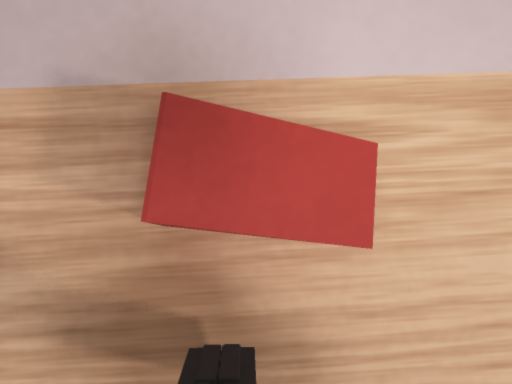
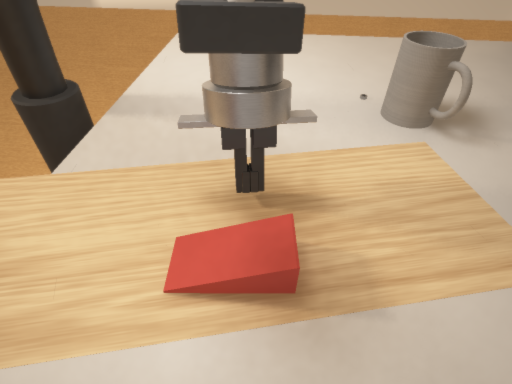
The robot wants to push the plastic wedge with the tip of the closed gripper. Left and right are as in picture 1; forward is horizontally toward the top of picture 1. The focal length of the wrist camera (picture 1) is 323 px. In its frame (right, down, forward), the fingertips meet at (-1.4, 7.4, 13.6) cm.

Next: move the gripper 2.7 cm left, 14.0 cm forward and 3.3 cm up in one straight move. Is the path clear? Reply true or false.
false

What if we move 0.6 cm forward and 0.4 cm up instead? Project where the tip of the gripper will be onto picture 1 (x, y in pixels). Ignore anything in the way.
(221, 356)

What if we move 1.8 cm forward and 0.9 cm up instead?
(221, 328)

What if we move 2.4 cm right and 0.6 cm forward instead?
(278, 352)

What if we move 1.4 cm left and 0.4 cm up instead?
(186, 371)
